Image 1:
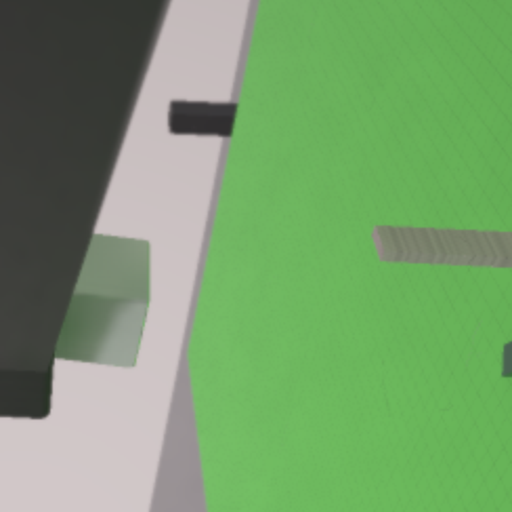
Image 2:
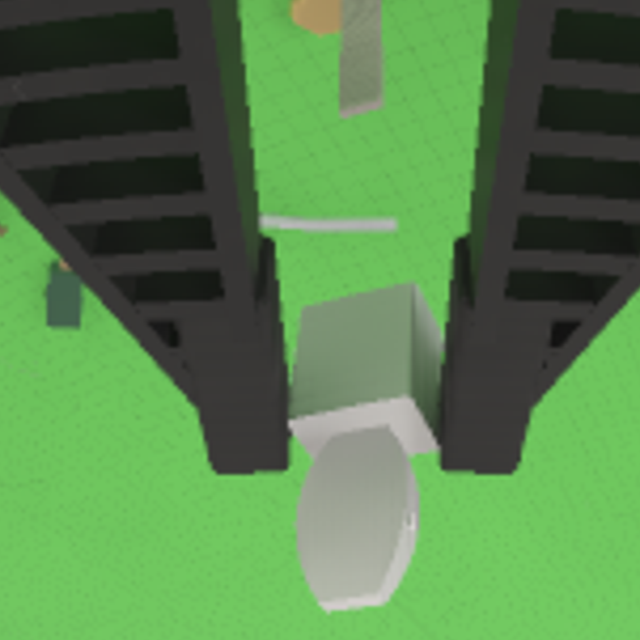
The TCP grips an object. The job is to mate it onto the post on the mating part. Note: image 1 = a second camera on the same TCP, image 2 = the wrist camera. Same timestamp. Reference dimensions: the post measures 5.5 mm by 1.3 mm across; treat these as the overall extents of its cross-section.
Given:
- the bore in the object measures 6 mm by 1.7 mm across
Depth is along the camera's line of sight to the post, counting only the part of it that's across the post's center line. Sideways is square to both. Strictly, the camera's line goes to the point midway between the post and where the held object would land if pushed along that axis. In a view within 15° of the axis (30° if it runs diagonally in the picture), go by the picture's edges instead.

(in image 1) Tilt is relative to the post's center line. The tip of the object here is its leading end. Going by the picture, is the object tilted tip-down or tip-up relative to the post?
tip-down
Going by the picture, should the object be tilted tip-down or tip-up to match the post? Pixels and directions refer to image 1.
tip-up
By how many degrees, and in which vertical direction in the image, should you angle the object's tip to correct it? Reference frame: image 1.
4° up
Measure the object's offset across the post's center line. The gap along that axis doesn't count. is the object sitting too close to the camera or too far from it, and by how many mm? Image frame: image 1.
too far from the camera, 9.1 mm
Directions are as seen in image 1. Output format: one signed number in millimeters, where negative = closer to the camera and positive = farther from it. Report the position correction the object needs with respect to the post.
-9.1
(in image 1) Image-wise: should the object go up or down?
Up
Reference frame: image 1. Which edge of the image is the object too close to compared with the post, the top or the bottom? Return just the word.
bottom
